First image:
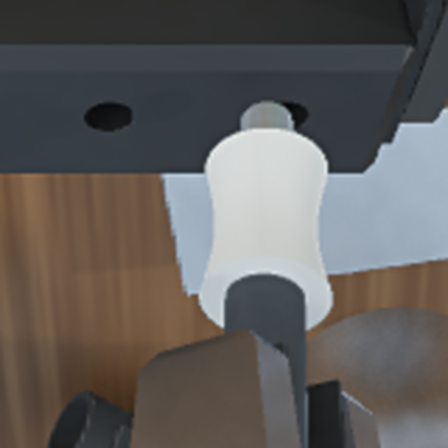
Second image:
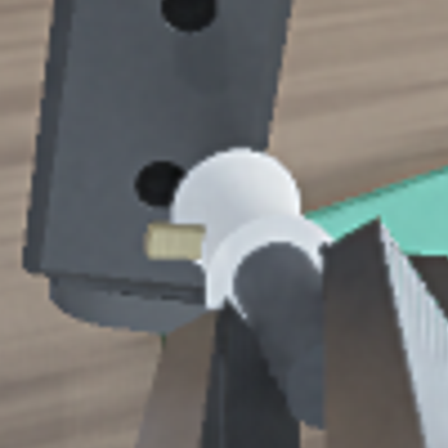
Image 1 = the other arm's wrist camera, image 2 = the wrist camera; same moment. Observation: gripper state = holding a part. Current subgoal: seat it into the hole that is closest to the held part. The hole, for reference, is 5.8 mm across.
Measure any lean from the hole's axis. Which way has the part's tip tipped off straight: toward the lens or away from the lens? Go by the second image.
Away from the lens, by 6°.

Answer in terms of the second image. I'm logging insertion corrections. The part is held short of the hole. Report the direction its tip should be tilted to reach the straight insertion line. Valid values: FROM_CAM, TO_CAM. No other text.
TO_CAM

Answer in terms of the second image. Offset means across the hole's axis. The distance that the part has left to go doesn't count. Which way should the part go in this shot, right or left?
It should go left.

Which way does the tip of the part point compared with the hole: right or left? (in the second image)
Left

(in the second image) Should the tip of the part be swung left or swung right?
It should be swung right.

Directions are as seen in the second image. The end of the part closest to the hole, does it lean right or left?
It leans left.

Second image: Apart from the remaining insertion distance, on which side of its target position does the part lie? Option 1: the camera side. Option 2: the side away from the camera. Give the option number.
1
